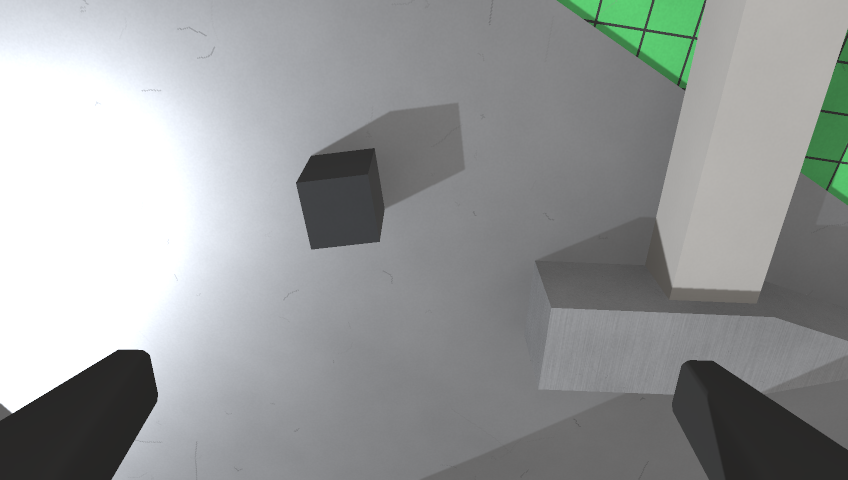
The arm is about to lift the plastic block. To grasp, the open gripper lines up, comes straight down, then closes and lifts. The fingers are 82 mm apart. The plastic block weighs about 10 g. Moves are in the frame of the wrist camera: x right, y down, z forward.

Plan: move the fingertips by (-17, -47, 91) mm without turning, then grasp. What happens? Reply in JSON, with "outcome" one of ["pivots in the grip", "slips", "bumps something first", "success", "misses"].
{"outcome": "success"}
